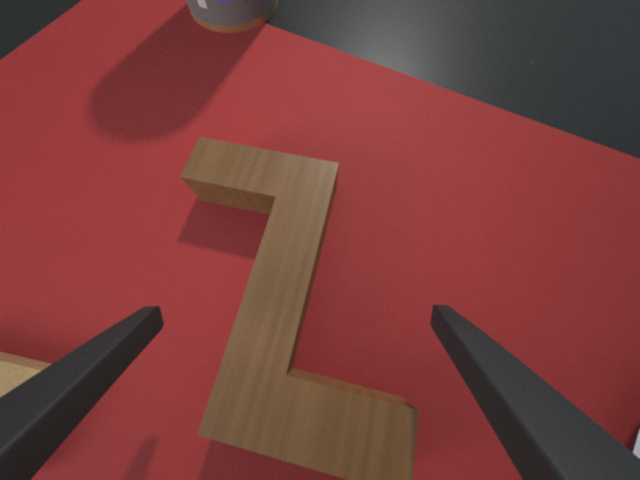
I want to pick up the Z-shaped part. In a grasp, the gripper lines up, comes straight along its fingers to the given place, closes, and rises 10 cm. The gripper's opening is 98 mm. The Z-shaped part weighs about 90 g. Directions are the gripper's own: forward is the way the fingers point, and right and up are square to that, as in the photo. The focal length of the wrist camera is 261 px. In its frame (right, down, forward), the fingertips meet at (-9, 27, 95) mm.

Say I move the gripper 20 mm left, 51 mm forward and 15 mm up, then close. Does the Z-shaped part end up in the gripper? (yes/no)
yes
